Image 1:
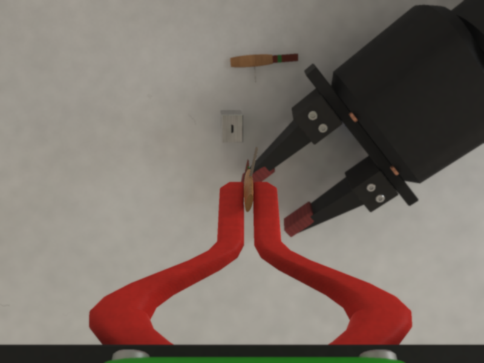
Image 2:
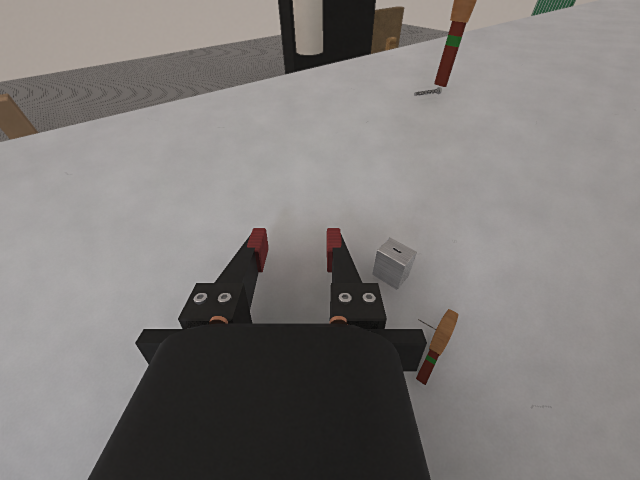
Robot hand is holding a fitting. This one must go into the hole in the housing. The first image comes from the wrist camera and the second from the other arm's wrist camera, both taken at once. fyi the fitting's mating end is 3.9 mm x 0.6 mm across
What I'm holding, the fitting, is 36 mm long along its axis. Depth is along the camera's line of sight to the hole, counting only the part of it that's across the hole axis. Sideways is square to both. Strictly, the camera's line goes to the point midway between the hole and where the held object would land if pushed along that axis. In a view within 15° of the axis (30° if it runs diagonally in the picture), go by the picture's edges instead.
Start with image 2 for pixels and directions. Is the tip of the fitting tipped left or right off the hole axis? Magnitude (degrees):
Left, 2°

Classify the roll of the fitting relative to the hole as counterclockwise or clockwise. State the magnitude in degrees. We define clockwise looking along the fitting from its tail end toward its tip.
Unclear from this view: probably between 28° clockwise and 3° counterclockwise. A closer look or another angle would help.

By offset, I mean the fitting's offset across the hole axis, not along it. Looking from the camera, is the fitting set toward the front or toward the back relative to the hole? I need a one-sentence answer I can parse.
It is set toward the front.

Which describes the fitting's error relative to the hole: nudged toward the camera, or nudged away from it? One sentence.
It's nudged toward the camera.

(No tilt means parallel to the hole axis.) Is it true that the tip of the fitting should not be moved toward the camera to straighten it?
Yes

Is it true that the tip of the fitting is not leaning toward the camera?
No
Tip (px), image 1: (247, 164)
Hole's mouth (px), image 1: (232, 128)
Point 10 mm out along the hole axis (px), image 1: (233, 132)
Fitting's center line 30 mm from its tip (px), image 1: (248, 194)
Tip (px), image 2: (439, 85)
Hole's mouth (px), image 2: (397, 250)
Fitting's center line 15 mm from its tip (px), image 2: (460, 14)
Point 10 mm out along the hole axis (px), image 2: (401, 235)
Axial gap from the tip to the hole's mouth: 69 mm
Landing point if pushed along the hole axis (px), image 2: (395, 252)
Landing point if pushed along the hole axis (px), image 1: (235, 129)
